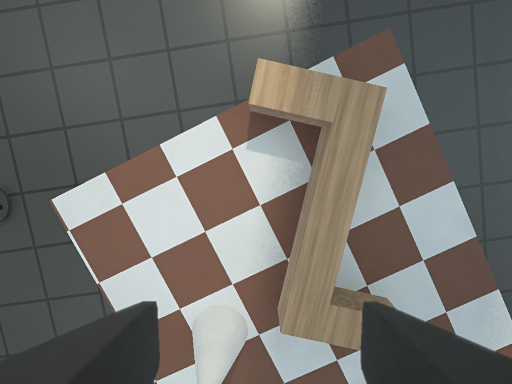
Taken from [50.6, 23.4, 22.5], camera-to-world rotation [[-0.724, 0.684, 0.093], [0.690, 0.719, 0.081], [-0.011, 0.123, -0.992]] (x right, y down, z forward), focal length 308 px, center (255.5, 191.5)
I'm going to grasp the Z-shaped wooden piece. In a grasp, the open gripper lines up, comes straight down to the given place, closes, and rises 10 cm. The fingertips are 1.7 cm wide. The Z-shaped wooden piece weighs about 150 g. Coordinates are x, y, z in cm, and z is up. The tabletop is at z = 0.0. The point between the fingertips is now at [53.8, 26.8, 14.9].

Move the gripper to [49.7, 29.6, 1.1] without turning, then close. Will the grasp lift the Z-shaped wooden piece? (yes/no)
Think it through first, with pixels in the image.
Open fingertips: [291, 208] and [367, 208]
Their height above the table: 1.1 cm
Way in: clear.
The fingers overlap it by 2.2 cm from their tips.
Width at the pads: 3.2 cm
Once gripped, the pads press on it head-on.
Weight: about 150 g
Center of mass: [325, 211], 0.1 cm horizontally from the middle of where it's gripped
The pads can hold that.
Answer: yes

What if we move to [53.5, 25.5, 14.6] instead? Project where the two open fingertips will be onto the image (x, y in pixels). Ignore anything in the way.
[137, 284] and [336, 285]

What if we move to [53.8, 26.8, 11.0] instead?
[191, 274] and [328, 274]

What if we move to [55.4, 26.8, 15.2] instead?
[113, 377] and [318, 378]

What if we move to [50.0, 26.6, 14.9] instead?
[259, 230] and [472, 230]

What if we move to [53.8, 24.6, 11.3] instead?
[148, 236] and [290, 236]

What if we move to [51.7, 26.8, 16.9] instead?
[202, 321] and [482, 322]
